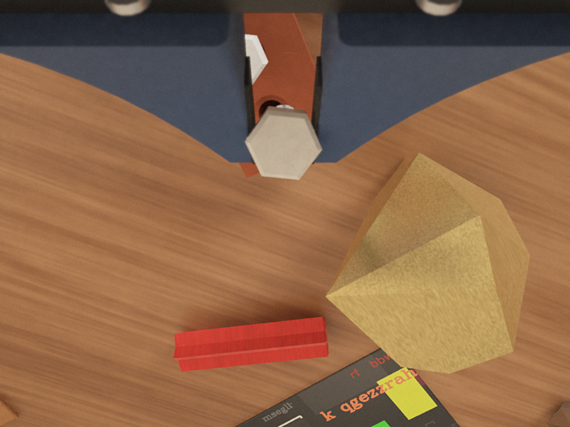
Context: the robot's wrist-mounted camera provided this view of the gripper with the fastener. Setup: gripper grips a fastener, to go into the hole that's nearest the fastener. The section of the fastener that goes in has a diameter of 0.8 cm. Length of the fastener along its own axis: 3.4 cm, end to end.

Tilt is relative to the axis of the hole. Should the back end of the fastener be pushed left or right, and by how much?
Left, 2°
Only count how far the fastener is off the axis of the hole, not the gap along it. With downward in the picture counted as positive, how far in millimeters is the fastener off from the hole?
-3.0 mm
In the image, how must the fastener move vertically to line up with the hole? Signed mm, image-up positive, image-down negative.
-3.0 mm
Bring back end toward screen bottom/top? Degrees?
Toward screen bottom, 4°
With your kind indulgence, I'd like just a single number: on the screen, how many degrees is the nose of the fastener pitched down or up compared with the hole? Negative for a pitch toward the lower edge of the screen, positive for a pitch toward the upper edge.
-4°
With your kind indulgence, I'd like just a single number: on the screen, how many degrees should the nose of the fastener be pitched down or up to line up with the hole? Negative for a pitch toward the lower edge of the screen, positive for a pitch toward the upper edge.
+4°
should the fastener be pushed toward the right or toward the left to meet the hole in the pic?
toward the left
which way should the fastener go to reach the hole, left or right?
left
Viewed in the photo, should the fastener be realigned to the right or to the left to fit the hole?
Left
